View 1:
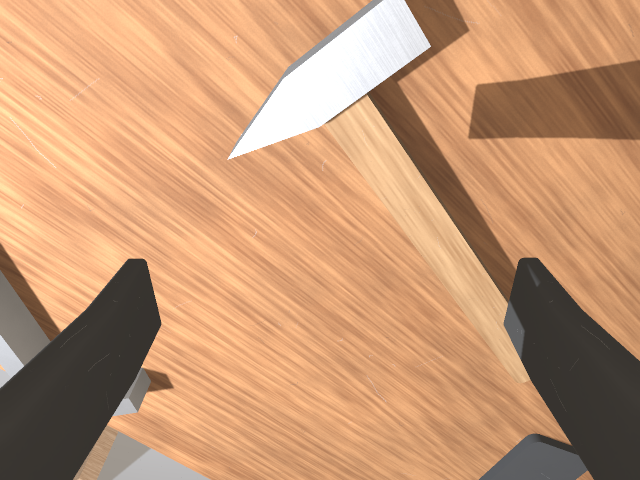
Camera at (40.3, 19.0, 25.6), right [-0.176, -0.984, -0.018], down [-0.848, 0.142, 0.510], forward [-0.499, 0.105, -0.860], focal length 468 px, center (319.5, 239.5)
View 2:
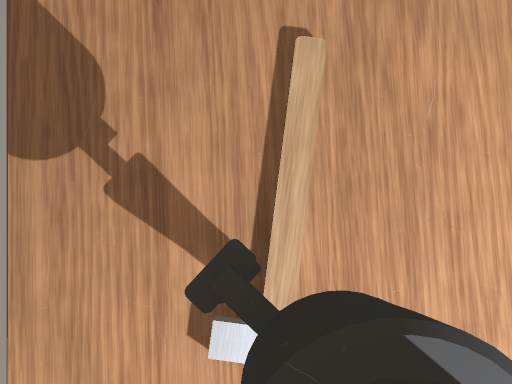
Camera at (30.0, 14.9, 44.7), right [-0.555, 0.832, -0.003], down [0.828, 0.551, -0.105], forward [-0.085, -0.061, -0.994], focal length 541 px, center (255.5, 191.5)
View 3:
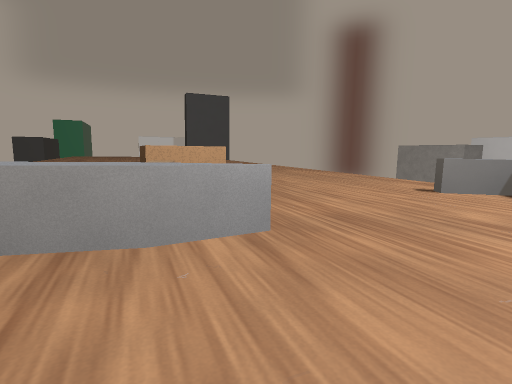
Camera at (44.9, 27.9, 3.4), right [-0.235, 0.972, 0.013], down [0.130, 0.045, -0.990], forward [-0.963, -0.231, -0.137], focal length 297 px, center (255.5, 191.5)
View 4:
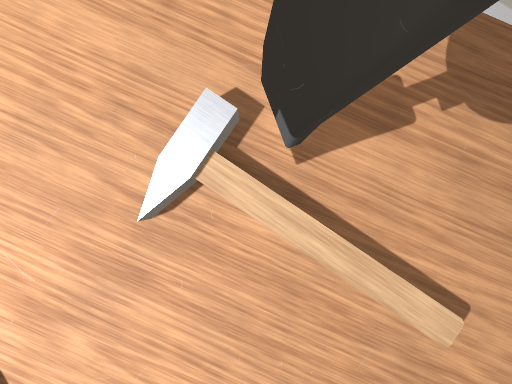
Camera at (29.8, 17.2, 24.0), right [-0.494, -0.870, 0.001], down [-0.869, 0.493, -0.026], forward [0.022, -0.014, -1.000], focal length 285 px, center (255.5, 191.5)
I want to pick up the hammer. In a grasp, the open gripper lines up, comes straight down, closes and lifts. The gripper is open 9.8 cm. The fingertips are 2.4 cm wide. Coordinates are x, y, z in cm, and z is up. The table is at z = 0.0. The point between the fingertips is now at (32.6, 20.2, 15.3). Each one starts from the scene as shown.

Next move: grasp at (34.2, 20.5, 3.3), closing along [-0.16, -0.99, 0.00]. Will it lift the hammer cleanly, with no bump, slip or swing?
No

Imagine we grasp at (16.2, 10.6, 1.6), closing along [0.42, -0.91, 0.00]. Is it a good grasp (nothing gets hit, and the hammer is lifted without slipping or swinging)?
No

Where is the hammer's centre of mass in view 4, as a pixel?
(208, 162)

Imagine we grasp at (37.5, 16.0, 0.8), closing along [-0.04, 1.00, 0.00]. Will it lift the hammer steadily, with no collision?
No.

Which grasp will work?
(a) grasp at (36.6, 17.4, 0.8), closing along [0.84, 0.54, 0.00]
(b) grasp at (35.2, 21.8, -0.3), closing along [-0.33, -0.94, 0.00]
(a)
